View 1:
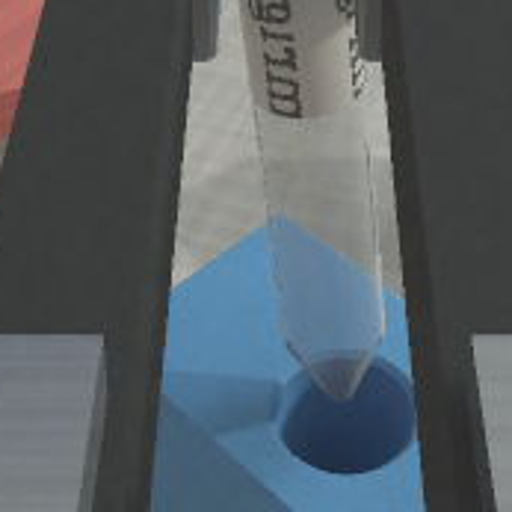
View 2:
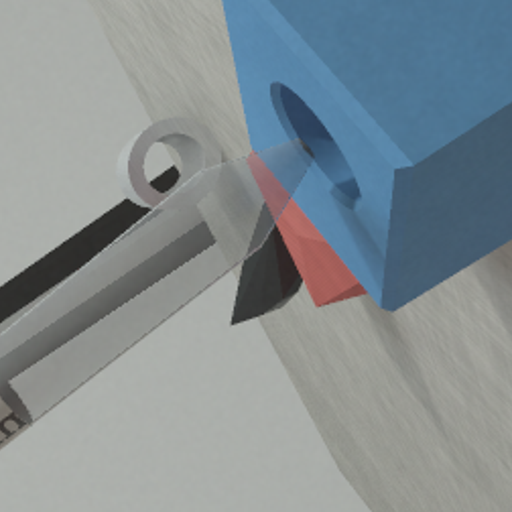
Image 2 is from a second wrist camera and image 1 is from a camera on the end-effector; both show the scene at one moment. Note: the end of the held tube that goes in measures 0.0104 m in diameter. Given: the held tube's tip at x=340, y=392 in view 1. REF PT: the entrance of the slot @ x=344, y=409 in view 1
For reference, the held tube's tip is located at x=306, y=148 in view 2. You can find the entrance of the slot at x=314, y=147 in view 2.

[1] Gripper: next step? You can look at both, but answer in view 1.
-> Tilt the held tube's back end 5° to the right, pivoting on its tip. Move the held tube 1.9 mm toward the viewer. Then guide it straight in.
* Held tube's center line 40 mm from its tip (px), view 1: x=307, y=82
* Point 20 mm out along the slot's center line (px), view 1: x=348, y=262
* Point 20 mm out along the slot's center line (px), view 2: x=143, y=263
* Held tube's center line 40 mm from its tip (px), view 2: x=5, y=388
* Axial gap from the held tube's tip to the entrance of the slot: 0.3 mm
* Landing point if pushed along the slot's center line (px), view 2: x=308, y=146
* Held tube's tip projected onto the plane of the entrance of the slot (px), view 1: x=340, y=393
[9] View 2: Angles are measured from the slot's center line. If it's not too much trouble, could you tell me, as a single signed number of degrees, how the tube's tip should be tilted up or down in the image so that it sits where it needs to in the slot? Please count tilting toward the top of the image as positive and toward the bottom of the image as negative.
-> -5°
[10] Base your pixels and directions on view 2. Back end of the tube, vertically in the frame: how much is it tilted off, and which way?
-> 5°, down
